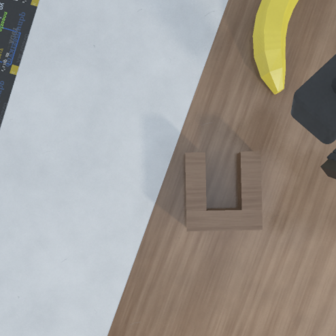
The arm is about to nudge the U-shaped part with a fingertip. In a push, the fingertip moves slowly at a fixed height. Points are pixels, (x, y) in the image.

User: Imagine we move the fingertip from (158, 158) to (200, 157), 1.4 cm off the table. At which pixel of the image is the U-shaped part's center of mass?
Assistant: (222, 196)

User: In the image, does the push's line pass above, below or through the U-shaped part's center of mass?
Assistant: Above it

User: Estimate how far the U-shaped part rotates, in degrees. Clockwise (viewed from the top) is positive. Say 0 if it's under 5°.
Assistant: 25
